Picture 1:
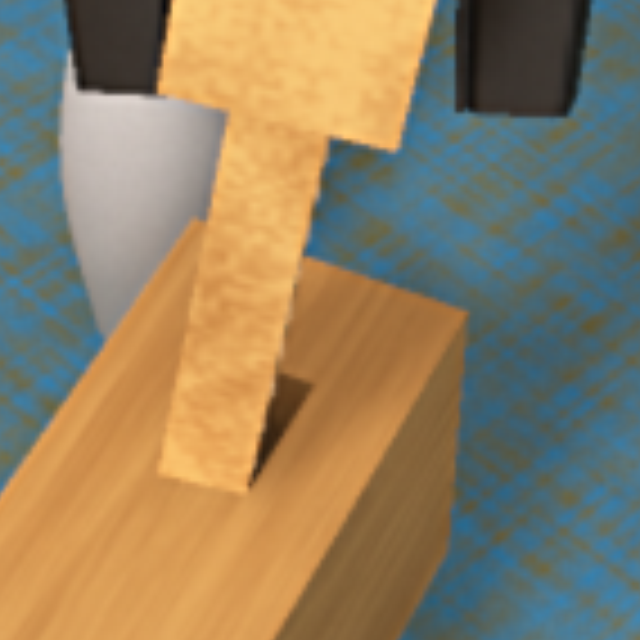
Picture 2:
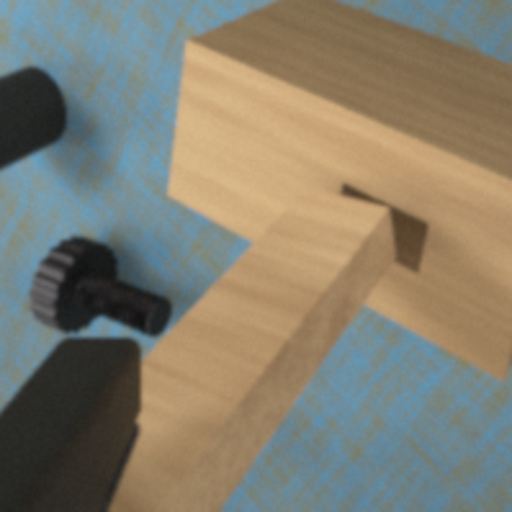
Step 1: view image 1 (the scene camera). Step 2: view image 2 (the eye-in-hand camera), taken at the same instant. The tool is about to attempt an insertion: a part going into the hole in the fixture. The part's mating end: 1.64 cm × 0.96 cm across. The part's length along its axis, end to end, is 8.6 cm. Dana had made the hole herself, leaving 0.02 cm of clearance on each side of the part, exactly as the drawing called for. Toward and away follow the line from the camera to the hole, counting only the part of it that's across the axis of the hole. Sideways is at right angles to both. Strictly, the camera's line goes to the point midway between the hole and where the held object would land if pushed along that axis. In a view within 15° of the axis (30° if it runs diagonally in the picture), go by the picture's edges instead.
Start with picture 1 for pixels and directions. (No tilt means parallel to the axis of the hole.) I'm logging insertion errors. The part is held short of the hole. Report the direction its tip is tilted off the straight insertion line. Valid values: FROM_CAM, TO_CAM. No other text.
FROM_CAM

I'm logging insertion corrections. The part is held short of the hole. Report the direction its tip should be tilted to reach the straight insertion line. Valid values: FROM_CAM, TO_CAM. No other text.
TO_CAM

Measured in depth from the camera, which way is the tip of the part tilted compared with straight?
Away from the camera

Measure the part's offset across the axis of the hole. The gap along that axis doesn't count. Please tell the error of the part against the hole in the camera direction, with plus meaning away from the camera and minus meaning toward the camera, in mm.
-3.6 mm

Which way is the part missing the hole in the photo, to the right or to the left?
It's missing it to the left.

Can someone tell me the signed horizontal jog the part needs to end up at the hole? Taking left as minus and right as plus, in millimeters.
+2.6 mm

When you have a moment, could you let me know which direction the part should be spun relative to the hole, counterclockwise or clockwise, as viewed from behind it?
Clockwise

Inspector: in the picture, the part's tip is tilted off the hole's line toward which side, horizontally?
Left

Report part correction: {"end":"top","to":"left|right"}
{"end":"top","to":"left"}

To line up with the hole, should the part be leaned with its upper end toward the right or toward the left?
Its upper end should be leaned toward the left.
